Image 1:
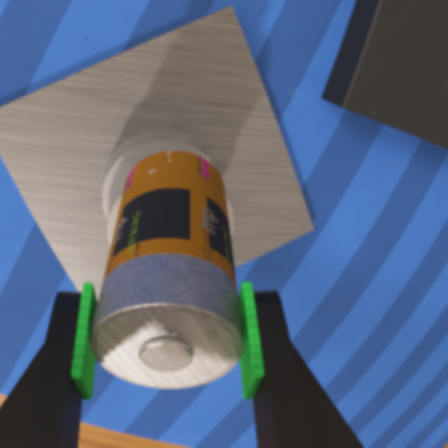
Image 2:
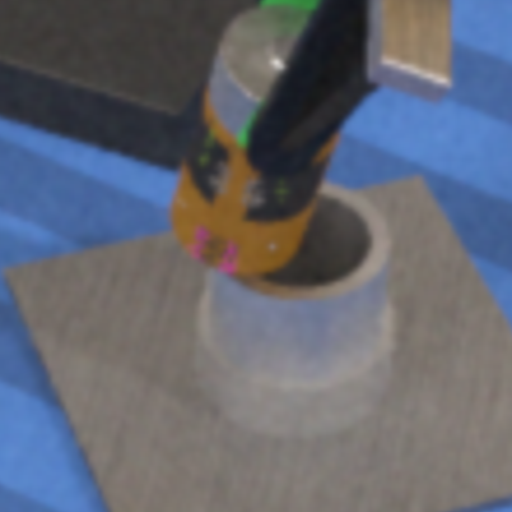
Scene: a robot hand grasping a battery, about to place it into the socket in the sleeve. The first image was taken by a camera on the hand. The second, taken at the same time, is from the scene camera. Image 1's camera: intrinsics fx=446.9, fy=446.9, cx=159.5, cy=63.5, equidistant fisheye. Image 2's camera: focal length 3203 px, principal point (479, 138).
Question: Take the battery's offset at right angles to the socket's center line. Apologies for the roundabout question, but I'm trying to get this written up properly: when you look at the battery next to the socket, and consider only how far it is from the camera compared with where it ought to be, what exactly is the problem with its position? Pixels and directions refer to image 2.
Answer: It's too far from the camera

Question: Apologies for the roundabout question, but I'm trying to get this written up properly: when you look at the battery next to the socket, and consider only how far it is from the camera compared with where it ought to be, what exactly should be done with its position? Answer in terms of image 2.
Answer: Move it closer to the camera

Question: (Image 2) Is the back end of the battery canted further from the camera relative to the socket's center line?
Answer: no
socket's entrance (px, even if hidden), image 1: (171, 230)
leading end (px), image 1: (174, 193)
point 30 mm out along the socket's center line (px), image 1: (188, 293)
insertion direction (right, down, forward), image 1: [-0.10, -0.11, 0.99]
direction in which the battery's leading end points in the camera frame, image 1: [0.06, -0.30, 0.95]
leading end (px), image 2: (236, 222)
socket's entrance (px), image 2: (299, 238)
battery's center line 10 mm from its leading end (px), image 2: (246, 190)
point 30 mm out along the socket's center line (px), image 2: (305, 121)
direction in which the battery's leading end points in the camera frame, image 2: [-0.26, 0.62, 0.74]
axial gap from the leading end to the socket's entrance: 3.0 mm
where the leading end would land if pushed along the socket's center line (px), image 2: (235, 233)
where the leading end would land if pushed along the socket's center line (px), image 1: (173, 189)
